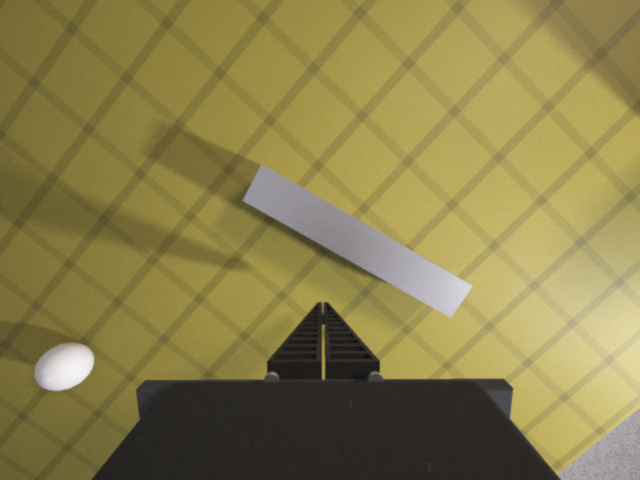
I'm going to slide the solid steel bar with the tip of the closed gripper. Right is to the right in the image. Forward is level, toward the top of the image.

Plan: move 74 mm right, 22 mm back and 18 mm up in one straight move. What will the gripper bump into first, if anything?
Nothing

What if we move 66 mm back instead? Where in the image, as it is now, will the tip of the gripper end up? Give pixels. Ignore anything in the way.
[322, 400]

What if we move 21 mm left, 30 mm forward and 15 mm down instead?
[291, 253]

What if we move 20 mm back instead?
[322, 335]
